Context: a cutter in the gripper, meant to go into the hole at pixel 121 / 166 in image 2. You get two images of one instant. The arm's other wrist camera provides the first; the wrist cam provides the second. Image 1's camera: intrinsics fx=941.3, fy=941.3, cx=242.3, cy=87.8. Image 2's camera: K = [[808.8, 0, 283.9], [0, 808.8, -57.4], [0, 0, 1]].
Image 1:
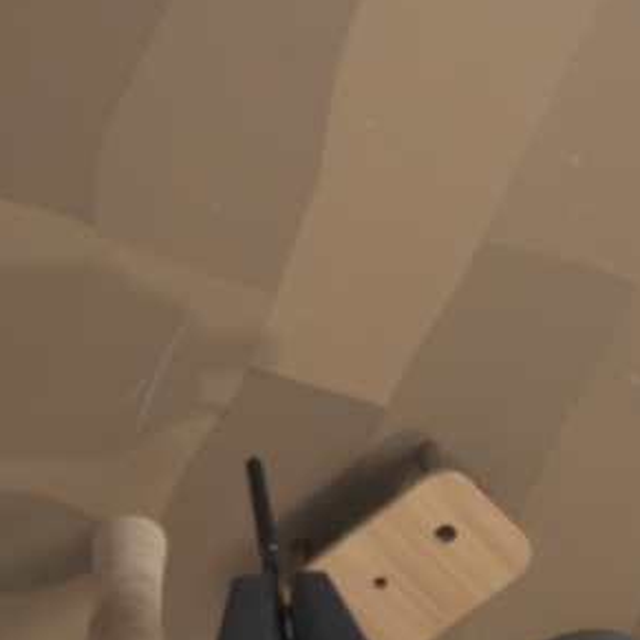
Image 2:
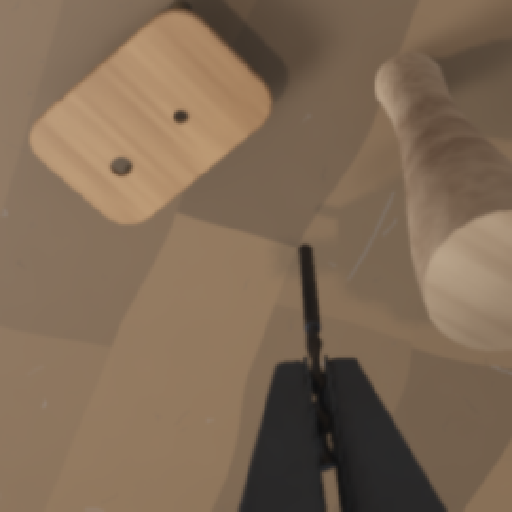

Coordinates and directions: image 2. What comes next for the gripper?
Move the cutter 40.2 mm to the left and 19.5 mm nearer to the camera. Then slide it straight in.
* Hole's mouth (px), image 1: (445, 534)
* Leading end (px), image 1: (253, 463)
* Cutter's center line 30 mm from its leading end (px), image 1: (274, 583)
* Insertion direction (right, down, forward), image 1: [-0.07, -0.28, 0.96]
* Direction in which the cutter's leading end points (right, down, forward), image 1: [-0.10, -0.26, 0.96]
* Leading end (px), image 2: (305, 248)
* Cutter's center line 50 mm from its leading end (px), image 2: (325, 453)
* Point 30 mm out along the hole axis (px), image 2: (101, 259)
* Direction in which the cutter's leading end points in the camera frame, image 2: [-0.04, -0.31, 0.95]
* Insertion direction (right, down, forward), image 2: [-0.07, -0.28, 0.96]
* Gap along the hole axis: 2.3 mm
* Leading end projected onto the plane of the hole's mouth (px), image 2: (304, 242)
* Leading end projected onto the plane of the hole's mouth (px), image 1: (252, 455)

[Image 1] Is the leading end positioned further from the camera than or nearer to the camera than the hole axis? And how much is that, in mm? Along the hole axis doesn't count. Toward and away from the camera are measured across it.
Nearer, 30.0 mm

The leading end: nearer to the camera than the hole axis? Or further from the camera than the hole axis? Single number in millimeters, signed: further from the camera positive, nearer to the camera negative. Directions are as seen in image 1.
-30.0
